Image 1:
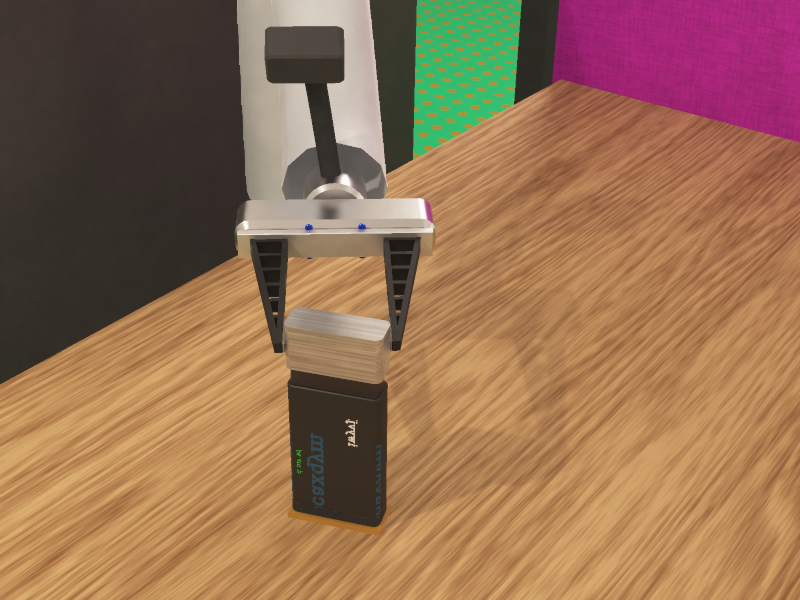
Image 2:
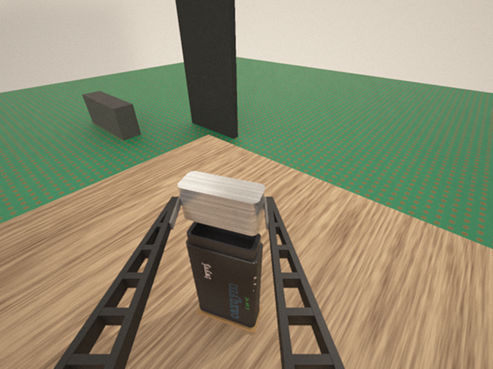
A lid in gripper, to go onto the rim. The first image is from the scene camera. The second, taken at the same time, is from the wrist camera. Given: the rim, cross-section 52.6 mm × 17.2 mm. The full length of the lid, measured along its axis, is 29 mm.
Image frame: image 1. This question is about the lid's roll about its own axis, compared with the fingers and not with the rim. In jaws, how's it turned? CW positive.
+18.5°

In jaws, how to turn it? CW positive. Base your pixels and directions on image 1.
-18.5°

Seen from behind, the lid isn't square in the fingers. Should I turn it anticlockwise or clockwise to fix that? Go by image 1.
anticlockwise

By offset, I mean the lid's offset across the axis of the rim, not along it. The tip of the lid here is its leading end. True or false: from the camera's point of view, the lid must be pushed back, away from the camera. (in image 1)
True

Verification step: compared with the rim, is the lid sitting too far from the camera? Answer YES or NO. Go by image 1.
NO
